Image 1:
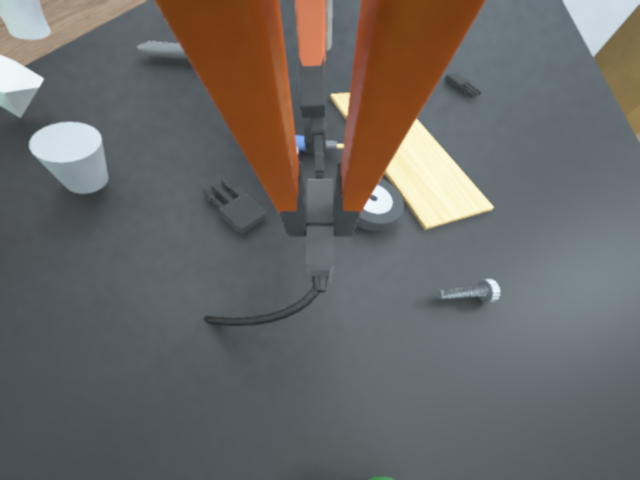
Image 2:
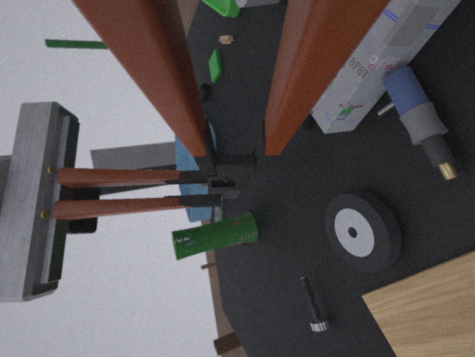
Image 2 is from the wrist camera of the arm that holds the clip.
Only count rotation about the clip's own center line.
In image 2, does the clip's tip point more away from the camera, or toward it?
Away
